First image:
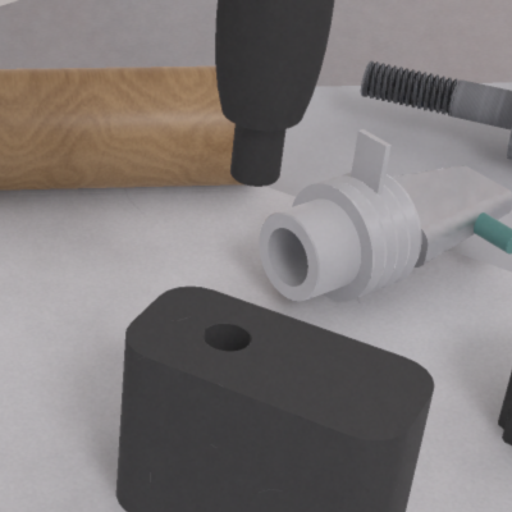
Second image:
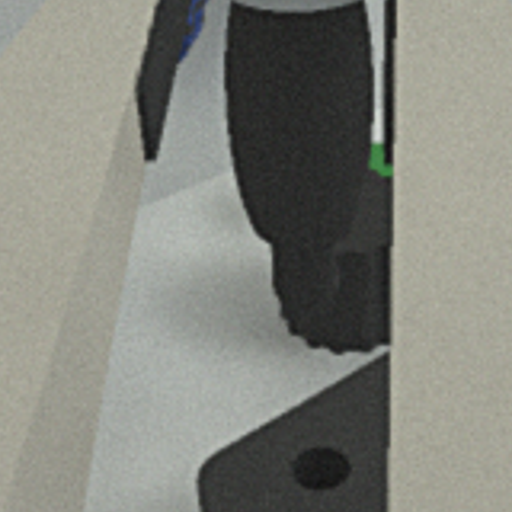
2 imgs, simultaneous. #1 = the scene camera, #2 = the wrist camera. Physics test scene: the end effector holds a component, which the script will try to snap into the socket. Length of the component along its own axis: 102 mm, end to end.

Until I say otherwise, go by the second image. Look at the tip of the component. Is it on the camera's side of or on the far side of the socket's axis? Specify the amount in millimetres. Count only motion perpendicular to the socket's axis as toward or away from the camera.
far side, 2 mm
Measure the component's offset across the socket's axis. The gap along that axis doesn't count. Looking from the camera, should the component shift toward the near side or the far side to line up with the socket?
Near side
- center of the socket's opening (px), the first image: (227,336)
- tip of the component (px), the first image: (254,174)
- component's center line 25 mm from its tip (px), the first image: (273,15)
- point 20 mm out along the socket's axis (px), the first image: (239,229)
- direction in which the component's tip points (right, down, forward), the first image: [-0.02, 0.81, 0.58]
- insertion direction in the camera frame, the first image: [-0.03, 0.83, 0.56]
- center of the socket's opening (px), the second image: (319,467)
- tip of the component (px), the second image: (304,288)
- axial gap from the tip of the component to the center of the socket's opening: 29 mm
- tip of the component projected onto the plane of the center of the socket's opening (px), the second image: (314,457)
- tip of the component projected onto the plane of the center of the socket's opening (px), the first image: (236,332)
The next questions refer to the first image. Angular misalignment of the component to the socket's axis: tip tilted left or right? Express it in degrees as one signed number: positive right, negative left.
0
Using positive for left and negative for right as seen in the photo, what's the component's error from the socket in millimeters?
-1 mm
